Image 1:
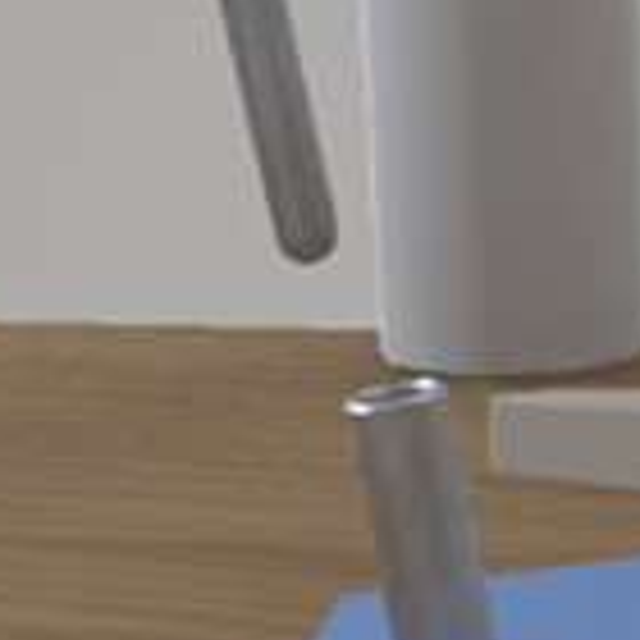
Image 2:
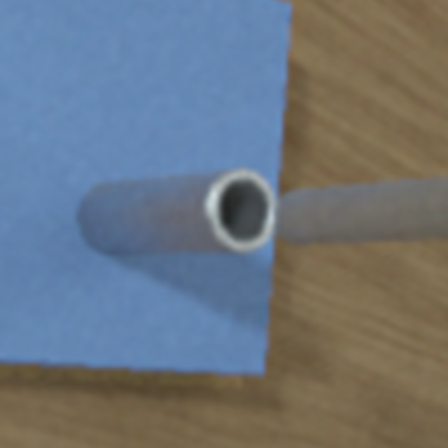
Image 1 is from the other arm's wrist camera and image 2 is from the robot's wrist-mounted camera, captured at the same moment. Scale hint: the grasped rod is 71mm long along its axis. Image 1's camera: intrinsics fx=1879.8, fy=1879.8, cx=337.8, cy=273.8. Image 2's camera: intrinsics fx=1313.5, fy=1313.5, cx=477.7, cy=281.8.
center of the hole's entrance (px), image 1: (395, 393)
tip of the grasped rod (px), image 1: (314, 263)
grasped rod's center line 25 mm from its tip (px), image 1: (264, 50)
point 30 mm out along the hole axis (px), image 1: (345, 140)
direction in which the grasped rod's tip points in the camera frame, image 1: [0.23, 0.97, 0.11]
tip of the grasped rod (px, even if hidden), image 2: (284, 218)
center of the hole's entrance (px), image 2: (245, 210)
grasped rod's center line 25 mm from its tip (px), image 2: (407, 210)
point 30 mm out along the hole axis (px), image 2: (383, 202)
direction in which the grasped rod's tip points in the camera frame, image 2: [-0.71, 0.00, 0.71]
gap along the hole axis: 16.9 mm
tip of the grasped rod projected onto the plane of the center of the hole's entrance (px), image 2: (210, 222)
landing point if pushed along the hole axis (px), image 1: (342, 405)
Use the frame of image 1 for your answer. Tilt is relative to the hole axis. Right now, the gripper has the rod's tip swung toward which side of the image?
Right
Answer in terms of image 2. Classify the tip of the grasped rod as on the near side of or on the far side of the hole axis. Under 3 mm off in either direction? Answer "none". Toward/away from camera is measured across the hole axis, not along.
near side
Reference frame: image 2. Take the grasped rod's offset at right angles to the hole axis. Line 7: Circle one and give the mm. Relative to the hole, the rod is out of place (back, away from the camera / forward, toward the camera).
Forward, toward the camera, 6.2 mm
